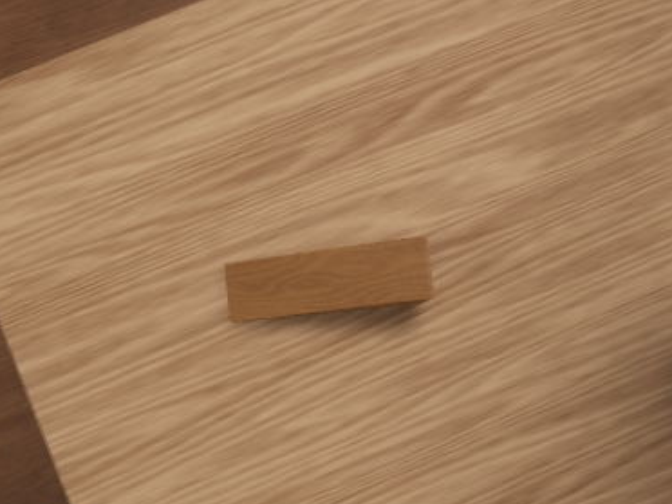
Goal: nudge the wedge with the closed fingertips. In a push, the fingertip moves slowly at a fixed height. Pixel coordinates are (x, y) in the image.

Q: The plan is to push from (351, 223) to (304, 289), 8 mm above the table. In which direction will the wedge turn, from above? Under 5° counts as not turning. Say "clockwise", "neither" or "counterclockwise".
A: counterclockwise
